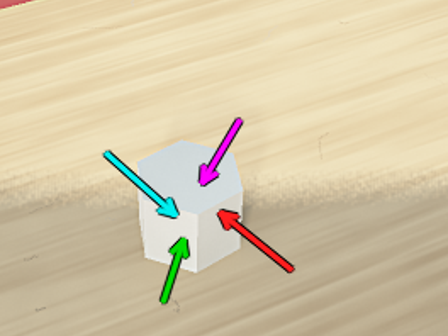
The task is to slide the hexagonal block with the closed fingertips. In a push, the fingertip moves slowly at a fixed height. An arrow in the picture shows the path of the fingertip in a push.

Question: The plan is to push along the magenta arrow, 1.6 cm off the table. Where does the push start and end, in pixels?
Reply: From (239, 121) to (202, 182)

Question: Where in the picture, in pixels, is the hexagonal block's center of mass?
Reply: (189, 205)

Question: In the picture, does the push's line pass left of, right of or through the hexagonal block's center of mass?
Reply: Through it

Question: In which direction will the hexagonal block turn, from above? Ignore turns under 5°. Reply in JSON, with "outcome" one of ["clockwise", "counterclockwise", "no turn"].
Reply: {"outcome": "no turn"}
